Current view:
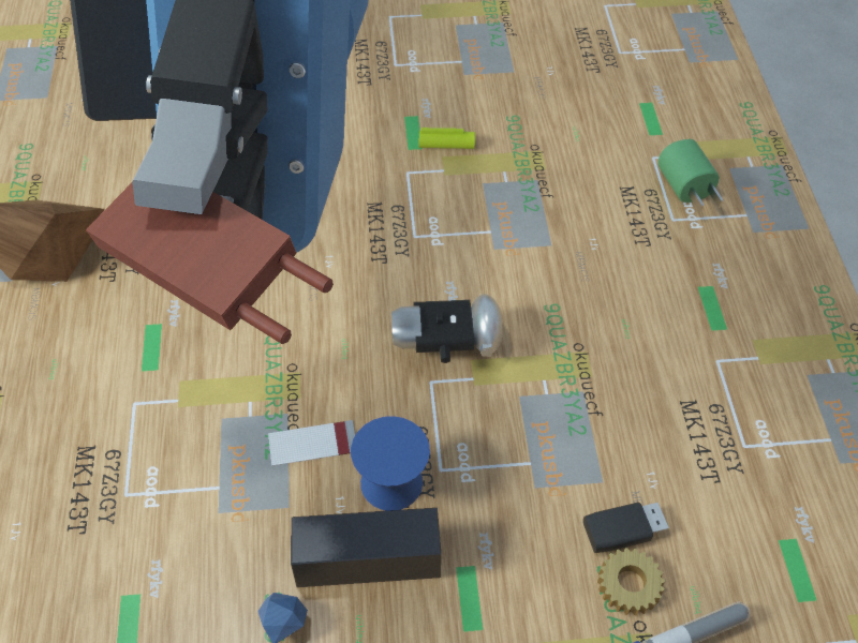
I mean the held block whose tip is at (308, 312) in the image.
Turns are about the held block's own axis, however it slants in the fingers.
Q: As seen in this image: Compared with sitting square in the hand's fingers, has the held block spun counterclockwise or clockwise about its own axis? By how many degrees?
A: 24° counterclockwise
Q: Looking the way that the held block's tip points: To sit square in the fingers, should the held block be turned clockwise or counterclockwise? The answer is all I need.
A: Counterclockwise
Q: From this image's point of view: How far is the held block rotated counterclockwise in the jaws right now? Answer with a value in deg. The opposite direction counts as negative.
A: 24
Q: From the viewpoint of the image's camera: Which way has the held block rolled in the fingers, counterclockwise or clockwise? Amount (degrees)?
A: 24° counterclockwise
